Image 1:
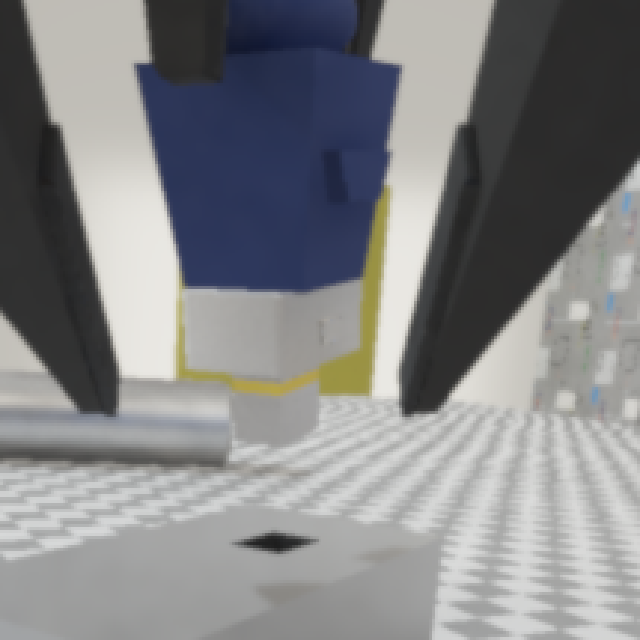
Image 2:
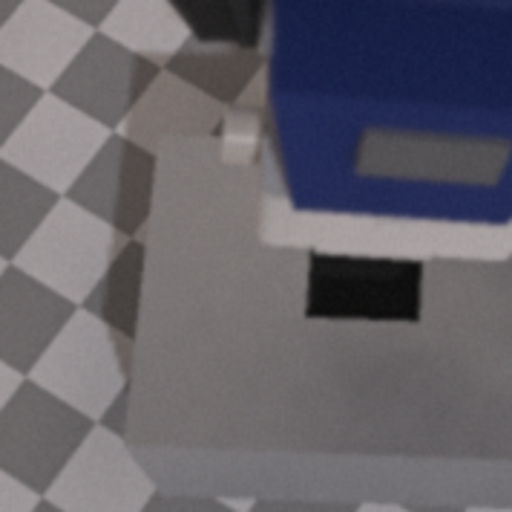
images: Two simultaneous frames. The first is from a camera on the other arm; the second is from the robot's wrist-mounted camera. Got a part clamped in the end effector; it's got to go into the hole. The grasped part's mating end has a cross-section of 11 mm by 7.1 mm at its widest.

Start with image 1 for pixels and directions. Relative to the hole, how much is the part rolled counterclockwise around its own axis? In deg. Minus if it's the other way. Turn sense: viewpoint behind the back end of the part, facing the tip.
2
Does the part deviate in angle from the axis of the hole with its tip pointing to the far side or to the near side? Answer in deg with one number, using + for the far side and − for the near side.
9
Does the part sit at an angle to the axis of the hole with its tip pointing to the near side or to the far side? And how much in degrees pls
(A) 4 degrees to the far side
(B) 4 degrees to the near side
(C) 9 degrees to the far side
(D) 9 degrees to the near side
C
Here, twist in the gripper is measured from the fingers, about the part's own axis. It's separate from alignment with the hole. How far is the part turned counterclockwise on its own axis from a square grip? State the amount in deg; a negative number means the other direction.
0
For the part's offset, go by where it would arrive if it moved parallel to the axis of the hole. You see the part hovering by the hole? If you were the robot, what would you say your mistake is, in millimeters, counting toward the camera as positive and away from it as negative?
+1.5 mm
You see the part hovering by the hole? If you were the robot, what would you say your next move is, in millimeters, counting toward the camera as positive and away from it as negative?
-1.5 mm
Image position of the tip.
(277, 435)
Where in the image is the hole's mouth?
(276, 541)
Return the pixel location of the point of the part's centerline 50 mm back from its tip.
(272, 8)
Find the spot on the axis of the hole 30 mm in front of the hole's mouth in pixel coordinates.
(291, 326)
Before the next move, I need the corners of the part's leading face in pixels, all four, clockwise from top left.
(237, 441), (274, 423), (315, 429), (280, 447)
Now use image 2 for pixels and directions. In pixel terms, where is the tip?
(372, 224)
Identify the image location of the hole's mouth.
(364, 283)
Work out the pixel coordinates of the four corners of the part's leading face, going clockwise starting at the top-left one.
(319, 188), (426, 197), (426, 260), (317, 253)
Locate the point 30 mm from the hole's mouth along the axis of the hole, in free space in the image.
(344, 154)
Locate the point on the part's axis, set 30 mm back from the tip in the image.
(419, 65)
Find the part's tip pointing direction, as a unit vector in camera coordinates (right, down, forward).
[-0.17, 0.33, 0.93]
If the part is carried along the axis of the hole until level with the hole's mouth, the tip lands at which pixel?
(380, 284)
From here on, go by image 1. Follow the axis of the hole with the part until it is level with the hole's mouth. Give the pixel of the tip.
(270, 543)
